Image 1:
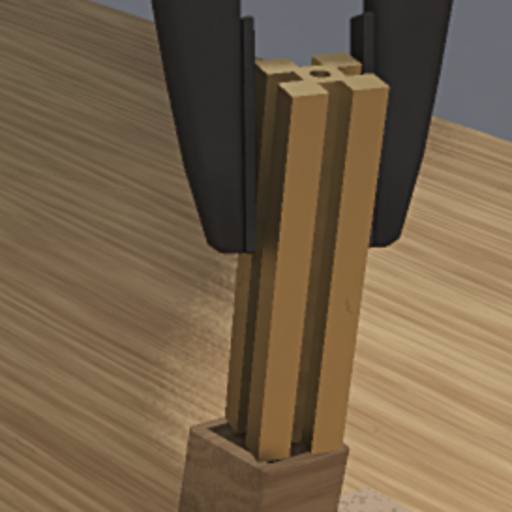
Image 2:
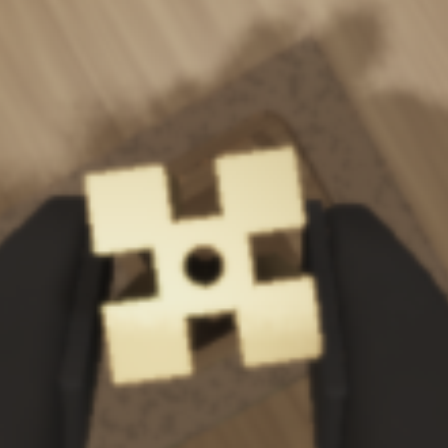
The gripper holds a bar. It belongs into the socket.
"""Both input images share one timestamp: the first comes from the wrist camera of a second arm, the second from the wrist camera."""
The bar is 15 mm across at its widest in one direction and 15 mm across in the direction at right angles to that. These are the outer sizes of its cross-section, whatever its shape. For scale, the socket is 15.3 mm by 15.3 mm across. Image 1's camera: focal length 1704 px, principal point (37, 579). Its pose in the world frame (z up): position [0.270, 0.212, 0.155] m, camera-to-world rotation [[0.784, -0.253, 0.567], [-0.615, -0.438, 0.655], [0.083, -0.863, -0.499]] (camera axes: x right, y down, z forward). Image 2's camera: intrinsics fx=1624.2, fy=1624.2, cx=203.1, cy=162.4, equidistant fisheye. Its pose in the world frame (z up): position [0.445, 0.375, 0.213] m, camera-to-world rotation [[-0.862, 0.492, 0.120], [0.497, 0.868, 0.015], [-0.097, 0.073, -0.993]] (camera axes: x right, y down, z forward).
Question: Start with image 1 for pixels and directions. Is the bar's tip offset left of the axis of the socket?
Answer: No
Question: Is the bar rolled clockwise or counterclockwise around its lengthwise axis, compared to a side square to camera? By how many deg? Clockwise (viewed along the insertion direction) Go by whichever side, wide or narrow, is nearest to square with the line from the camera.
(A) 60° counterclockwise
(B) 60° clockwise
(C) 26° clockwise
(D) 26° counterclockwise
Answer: D
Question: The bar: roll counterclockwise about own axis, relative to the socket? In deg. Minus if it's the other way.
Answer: -22
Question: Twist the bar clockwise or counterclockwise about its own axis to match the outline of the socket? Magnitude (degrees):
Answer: Counterclockwise, 22°
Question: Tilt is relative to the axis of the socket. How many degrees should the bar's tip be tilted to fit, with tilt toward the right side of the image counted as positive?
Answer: -3°
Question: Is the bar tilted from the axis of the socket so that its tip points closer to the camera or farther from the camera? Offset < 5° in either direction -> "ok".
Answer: Farther
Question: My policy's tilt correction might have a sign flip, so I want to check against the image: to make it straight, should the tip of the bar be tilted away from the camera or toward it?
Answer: The tip should be tilted toward the camera.
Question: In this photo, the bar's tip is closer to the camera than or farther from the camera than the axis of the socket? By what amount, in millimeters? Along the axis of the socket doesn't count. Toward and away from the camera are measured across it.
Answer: Closer, 1.3 mm
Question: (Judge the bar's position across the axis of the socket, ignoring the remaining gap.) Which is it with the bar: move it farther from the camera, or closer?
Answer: Move it farther from the camera, 1.3 mm.
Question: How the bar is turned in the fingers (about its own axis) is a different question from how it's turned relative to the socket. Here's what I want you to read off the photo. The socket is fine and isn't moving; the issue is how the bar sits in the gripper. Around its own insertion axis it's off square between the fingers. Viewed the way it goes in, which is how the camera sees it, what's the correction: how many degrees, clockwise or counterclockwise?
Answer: 10 degrees clockwise
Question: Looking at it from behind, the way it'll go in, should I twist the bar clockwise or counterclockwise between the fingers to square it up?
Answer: clockwise
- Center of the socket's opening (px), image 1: (269, 436)
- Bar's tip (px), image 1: (282, 433)
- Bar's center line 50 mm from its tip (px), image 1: (312, 149)
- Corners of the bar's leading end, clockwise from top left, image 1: (224, 417), (306, 405), (342, 449), (257, 462)
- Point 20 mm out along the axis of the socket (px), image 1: (288, 325)
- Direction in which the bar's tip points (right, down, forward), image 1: [0.00, 0.81, 0.59]
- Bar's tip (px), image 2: (205, 244)
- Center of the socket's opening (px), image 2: (220, 260)
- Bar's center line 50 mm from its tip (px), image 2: (204, 260)
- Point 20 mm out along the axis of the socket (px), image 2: (202, 286)
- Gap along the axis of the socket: 1.5 mm
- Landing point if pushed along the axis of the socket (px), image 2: (207, 242)
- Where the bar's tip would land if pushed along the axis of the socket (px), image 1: (281, 441)
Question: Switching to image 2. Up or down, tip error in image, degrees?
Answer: Down 6°
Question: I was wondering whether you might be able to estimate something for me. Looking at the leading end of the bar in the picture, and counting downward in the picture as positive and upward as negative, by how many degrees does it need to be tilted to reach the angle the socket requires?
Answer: -6°
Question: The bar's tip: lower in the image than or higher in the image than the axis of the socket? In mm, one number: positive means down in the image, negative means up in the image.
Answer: -1.9
